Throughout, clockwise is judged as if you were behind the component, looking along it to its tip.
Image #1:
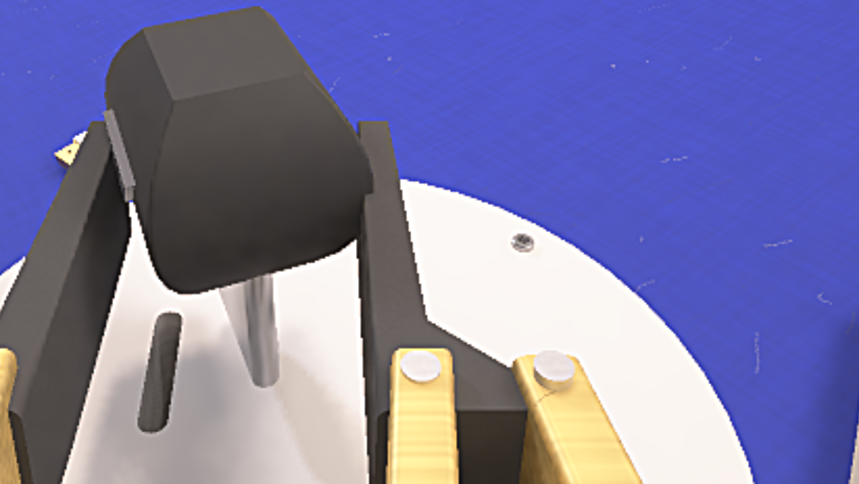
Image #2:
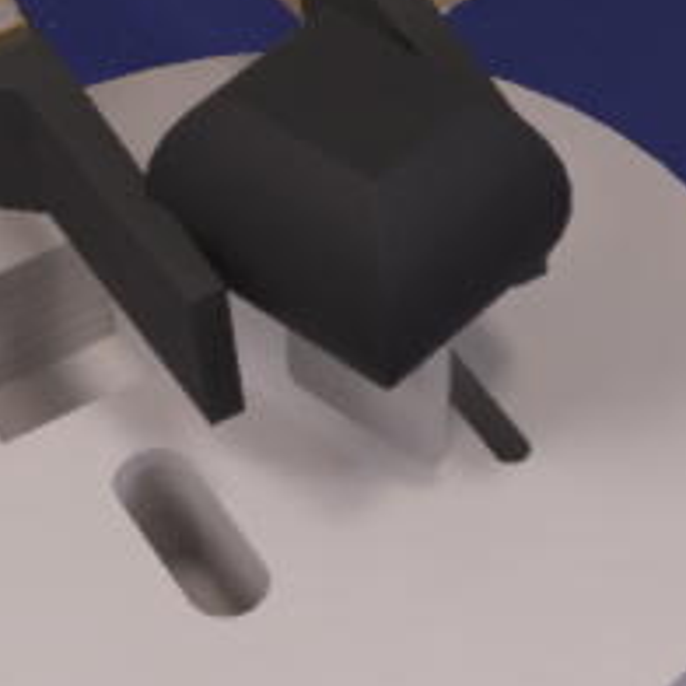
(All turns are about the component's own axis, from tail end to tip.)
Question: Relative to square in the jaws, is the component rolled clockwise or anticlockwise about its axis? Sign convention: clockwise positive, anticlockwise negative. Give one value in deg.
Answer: -20
